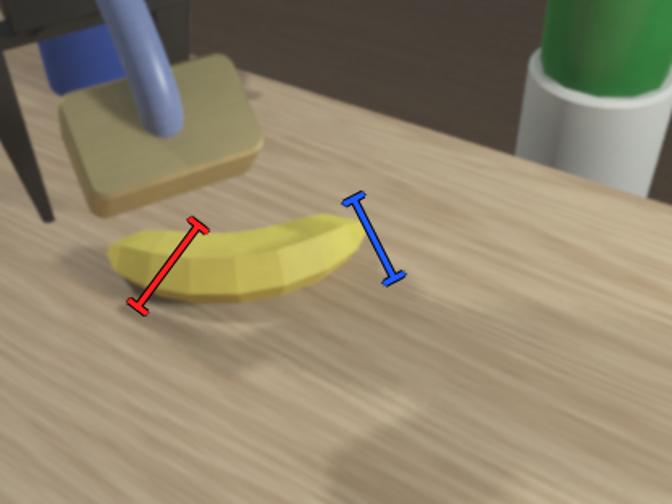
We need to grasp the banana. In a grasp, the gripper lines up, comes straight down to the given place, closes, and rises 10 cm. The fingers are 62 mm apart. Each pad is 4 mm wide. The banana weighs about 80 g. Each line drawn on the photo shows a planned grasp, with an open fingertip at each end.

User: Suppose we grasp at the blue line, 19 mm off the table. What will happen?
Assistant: The fingers miss it, and close on air.
